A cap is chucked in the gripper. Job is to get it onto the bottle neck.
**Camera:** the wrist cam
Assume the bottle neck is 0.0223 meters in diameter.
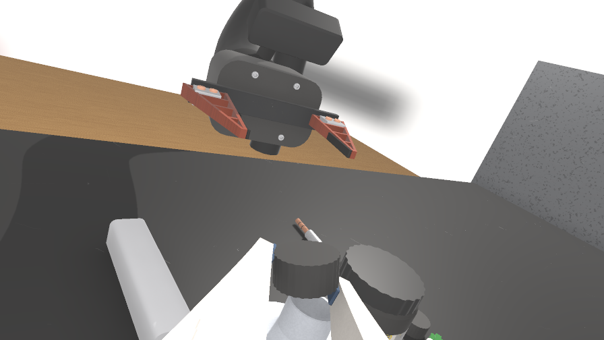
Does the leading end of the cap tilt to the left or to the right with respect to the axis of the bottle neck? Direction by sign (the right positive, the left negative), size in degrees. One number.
20

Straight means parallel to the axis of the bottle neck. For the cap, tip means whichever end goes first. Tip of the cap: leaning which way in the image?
Right

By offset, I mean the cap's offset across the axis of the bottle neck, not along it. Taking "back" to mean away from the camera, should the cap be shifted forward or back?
back

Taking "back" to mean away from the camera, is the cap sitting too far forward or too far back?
too far forward
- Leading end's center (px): (305, 281)
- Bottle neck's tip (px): (313, 303)
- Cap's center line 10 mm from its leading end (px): (306, 258)
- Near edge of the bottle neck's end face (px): (308, 316)
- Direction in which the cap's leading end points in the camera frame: [-0.04, 0.99, 0.15]
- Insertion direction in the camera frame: [-0.39, 0.91, 0.15]
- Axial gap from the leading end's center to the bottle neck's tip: 0.0097 m
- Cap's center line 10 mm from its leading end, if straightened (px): (315, 260)
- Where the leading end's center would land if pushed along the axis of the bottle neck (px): (296, 301)
